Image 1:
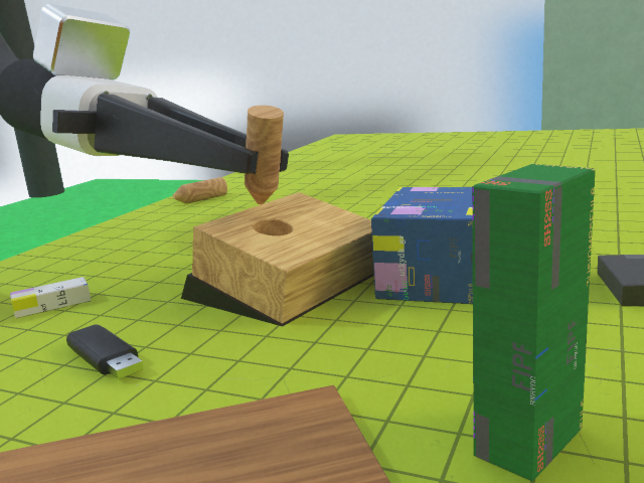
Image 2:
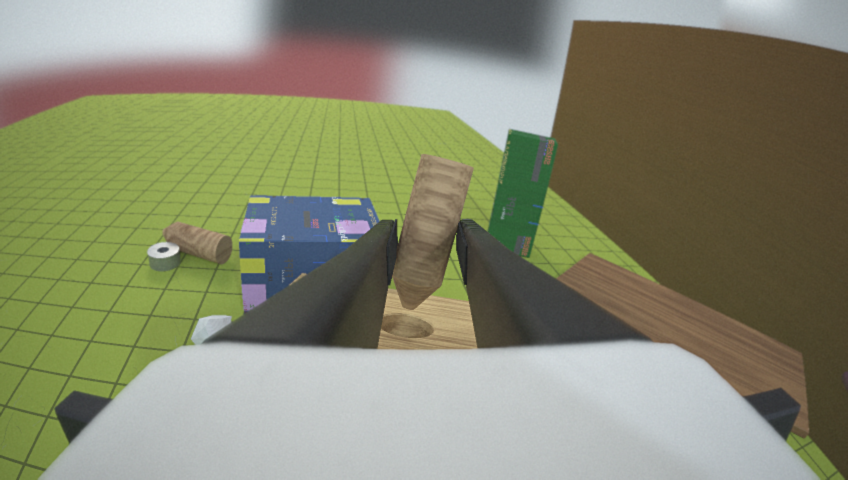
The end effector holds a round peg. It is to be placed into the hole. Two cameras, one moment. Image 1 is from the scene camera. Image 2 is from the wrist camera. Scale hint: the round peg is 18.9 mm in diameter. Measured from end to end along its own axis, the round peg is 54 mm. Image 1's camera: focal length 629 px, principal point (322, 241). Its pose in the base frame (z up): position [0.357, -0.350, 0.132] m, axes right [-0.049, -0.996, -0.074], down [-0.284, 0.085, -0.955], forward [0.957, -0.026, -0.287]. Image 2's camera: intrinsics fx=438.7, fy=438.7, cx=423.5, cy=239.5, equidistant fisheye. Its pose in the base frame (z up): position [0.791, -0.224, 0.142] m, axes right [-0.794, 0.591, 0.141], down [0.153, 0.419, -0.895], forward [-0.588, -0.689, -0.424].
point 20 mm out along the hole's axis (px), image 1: (275, 194)

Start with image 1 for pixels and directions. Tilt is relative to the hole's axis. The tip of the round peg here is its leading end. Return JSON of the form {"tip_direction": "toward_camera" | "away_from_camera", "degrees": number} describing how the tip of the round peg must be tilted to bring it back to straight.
{"tip_direction": "toward_camera", "degrees": 7}

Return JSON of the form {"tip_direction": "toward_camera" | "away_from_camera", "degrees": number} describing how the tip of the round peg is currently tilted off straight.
{"tip_direction": "away_from_camera", "degrees": 7}
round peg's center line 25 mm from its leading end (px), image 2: (426, 241)
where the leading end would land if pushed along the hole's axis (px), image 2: (403, 335)
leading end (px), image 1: (260, 202)
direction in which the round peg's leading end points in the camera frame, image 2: [-0.26, 0.96, 0.13]
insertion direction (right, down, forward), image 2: [-0.15, 0.97, 0.21]
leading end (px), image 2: (408, 307)
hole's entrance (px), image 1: (272, 227)
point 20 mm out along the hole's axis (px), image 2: (413, 277)
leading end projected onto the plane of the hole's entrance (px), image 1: (259, 221)

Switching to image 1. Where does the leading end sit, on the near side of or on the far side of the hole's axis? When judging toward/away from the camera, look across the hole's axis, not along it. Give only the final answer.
far side
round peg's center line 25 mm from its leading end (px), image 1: (262, 162)
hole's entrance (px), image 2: (405, 324)

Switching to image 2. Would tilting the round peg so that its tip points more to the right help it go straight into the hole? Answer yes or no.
yes

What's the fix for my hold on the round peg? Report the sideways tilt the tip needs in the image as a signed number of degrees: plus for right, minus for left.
6°
